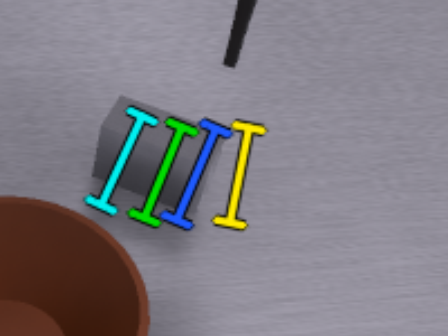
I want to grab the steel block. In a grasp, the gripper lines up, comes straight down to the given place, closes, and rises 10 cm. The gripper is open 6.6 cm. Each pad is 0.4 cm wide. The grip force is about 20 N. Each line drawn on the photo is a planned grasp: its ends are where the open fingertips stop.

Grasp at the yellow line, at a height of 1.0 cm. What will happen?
The fingers miss it, and close on air.
